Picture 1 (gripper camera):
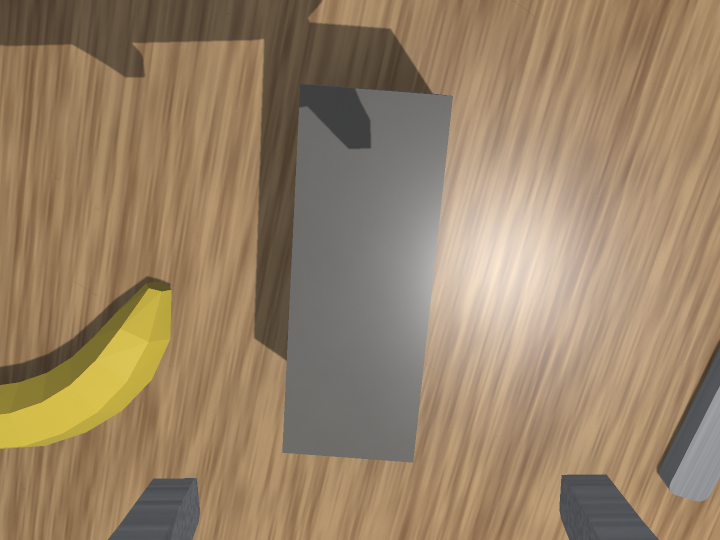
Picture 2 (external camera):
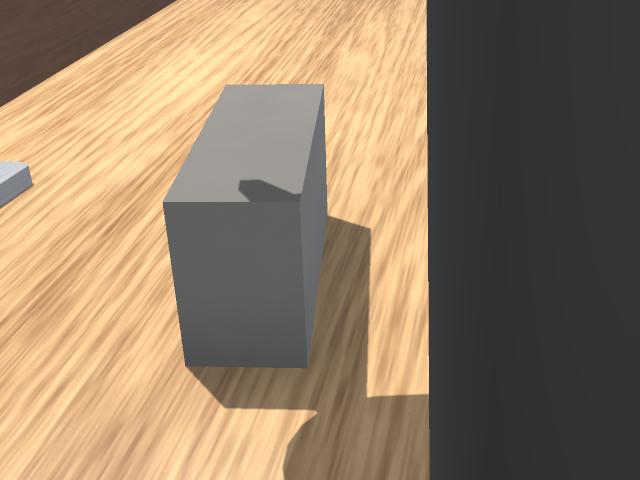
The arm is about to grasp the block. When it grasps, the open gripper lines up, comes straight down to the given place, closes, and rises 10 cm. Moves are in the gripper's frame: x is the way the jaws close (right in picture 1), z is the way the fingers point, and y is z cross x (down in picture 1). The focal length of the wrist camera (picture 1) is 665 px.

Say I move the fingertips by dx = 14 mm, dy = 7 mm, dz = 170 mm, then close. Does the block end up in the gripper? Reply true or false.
false

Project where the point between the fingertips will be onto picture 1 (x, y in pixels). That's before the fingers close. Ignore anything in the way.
(408, 263)
